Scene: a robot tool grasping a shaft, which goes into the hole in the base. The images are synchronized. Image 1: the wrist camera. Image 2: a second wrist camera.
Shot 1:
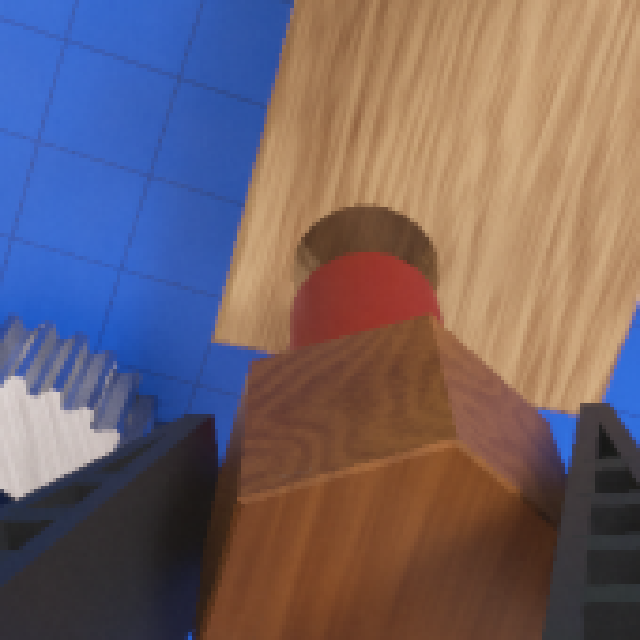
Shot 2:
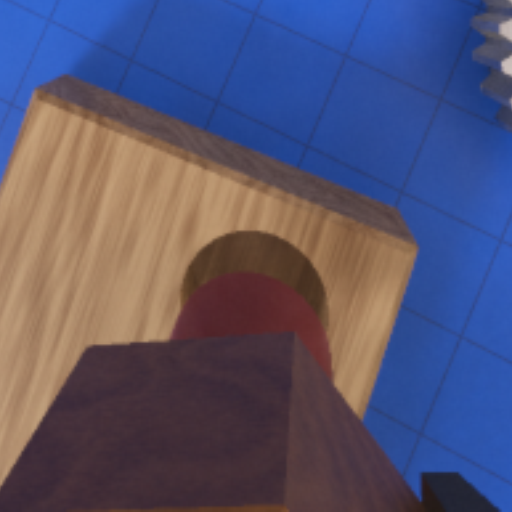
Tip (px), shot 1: (366, 320)
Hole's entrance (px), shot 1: (366, 273)
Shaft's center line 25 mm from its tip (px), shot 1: (374, 402)
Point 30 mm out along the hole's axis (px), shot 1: (364, 359)
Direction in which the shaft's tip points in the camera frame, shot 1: [-0.22, -0.37, 0.90]
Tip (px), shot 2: (250, 354)
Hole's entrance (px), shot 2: (253, 307)
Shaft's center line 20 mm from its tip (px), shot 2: (238, 428)
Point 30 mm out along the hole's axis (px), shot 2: (249, 396)
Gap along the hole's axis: 0.0178 m
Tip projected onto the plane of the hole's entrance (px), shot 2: (253, 307)
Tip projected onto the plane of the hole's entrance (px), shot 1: (366, 272)
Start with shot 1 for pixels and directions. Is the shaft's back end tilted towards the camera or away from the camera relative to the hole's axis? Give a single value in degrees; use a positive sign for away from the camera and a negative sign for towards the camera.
-0.6
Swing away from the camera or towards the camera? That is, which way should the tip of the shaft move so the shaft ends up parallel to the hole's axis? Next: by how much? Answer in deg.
0.6 deg towards
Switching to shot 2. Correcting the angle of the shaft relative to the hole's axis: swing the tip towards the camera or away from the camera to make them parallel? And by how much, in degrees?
0.5 deg away
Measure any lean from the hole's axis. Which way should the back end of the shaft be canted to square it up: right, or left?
It should be canted right.
